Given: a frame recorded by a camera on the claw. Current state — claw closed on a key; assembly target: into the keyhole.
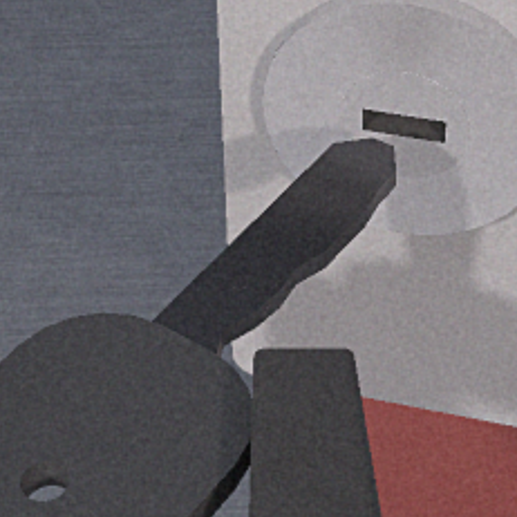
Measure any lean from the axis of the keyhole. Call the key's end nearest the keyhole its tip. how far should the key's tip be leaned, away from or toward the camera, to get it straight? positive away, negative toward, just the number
+5°

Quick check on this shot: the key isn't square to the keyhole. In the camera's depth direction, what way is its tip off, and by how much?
Toward the camera, 5°

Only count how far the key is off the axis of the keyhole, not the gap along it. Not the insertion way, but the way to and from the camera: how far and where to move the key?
1.9 mm farther from the camera

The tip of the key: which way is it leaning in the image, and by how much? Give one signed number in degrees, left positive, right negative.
-19°

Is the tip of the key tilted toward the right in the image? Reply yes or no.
yes

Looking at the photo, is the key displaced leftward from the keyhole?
Yes
